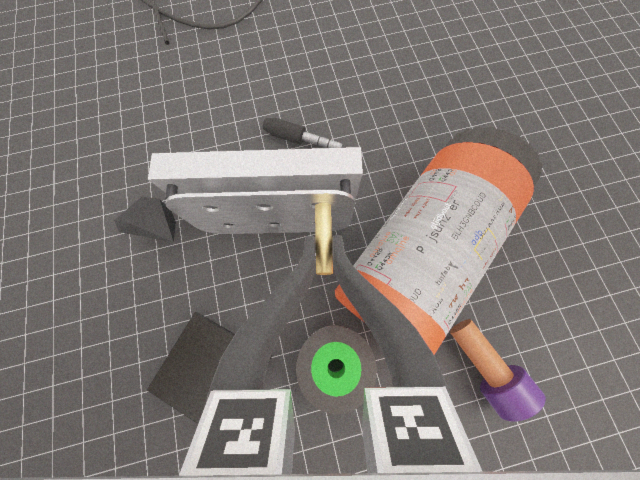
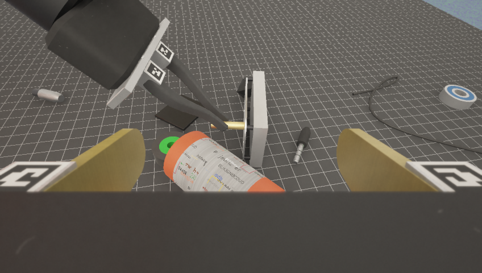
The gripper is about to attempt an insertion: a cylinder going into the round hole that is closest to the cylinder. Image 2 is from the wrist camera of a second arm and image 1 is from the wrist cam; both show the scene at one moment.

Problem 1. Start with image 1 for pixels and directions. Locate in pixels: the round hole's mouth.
(318, 205)

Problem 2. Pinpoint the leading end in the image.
(322, 205)

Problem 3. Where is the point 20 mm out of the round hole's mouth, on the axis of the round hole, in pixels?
(319, 243)

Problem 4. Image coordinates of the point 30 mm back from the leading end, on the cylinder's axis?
(324, 263)

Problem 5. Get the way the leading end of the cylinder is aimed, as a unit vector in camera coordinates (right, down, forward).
[-0.02, -0.96, 0.27]

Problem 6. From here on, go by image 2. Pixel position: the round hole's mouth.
(244, 124)

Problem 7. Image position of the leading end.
(244, 126)

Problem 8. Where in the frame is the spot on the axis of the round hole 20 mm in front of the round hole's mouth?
(225, 123)

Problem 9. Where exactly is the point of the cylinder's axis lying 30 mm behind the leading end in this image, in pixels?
(216, 124)

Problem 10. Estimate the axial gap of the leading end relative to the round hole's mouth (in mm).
0.1 mm

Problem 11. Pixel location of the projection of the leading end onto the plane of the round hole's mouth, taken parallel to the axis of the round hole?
(244, 126)

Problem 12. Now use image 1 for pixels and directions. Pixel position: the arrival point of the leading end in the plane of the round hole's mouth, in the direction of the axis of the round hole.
(322, 205)
